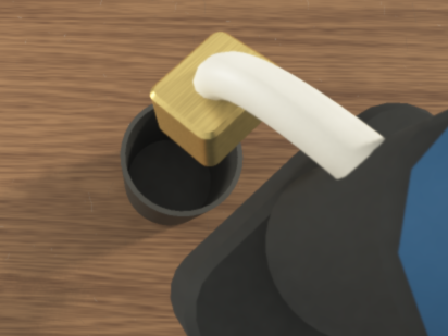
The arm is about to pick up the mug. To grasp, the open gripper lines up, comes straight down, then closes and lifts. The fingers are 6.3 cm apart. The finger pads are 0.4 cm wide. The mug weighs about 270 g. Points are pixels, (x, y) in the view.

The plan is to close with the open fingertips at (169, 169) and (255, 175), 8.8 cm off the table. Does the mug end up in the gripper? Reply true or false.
true
